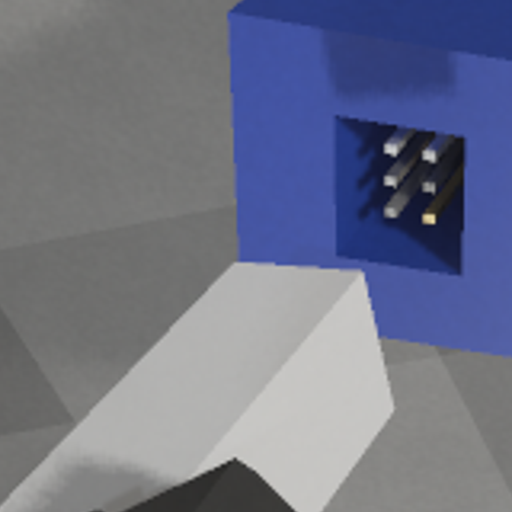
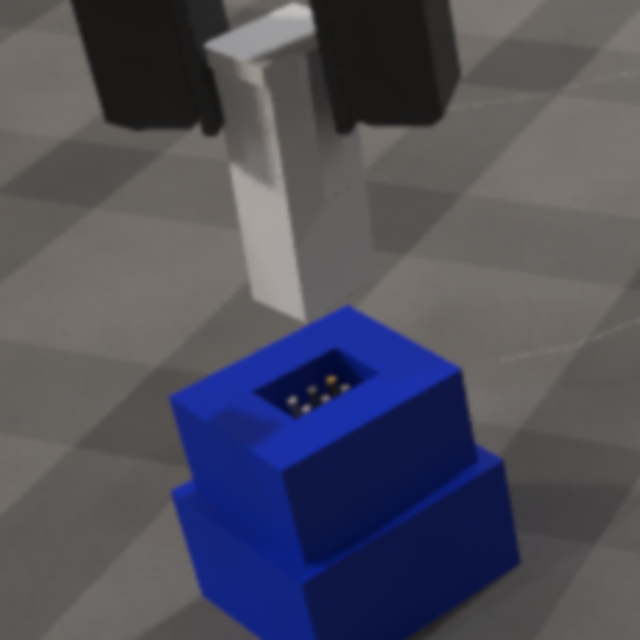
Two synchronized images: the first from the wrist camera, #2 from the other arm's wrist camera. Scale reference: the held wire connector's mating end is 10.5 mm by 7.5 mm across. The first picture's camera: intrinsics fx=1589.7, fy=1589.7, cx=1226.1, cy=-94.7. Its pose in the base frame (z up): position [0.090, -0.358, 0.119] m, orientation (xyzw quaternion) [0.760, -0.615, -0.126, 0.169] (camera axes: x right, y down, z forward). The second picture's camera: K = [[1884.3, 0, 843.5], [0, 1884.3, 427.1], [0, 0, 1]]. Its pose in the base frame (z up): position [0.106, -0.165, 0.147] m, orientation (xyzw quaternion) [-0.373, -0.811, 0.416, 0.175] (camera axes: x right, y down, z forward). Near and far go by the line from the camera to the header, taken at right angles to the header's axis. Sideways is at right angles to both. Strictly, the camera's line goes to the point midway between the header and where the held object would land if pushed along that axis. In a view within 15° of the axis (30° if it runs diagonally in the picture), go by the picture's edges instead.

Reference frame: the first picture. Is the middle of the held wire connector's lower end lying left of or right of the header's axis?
right
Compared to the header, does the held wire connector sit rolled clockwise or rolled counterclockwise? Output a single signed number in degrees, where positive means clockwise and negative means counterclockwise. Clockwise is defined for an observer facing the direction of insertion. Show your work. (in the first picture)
Across its leading end, its midline runs from x=257, y=329 to x=381, y=338
Matched to the header, that would run from x=255, y=321 to x=382, y=346
So it's rolled about 9° counterclockwise
Answer: -9
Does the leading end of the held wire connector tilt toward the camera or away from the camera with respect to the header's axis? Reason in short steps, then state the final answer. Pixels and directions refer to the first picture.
If it were straight, the held wire connector would be seen about 47° from end-on
It's seen about 50° from end-on
Its rear end leans 50 - 47 = 3° away from the camera, so its leading end points toward the camera
Answer: toward
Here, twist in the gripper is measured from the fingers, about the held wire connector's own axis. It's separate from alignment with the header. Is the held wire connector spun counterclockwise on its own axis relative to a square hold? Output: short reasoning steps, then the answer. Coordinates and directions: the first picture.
Across its leading end, its midline runs from x=257, y=329 to x=381, y=338
Square in the fingers, that would run from x=272, y=355 to x=367, y=312
So it's rolled about 31° clockwise
Answer: no
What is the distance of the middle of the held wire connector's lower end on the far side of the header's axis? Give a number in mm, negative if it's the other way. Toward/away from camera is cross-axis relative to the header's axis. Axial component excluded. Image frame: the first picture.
2.2
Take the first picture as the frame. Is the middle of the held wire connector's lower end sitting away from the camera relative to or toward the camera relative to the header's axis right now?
away
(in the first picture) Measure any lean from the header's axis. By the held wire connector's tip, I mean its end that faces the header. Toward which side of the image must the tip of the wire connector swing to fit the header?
Left
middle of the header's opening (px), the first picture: x=399, y=197
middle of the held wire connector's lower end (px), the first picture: x=319, y=334
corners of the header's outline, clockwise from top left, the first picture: x=333, y=115, x=465, y=136, x=462, y=276, x=335, y=256
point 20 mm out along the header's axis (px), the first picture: x=227, y=415
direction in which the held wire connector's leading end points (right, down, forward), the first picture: [0.05, -0.43, 0.90]
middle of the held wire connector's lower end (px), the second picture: x=316, y=290
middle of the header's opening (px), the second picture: x=316, y=382
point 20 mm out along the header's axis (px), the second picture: x=278, y=221
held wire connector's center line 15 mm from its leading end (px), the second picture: x=297, y=165
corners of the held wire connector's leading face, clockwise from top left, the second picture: x=253, y=301, x=326, y=258, x=377, y=280, x=306, y=324
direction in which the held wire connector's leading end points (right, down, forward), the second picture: [-0.04, 0.80, 0.60]
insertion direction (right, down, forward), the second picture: [0.03, 0.81, 0.59]
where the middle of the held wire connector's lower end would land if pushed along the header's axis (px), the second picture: x=334, y=372
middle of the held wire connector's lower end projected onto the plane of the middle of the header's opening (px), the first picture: x=400, y=229
